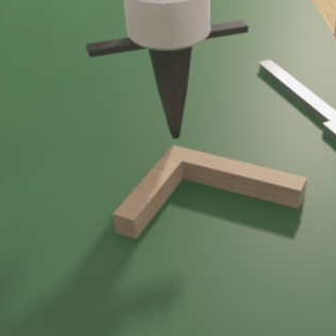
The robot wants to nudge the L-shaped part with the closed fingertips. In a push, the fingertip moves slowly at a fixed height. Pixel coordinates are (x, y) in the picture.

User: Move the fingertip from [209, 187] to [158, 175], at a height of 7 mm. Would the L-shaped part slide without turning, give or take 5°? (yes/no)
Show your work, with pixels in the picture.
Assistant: In the picture, it goes mostly left.
The center of mass is at [200, 183].
The push's line passes through the center of mass.
Pushing left, through the center of mass, slides it with almost no turn.
Answer: yes
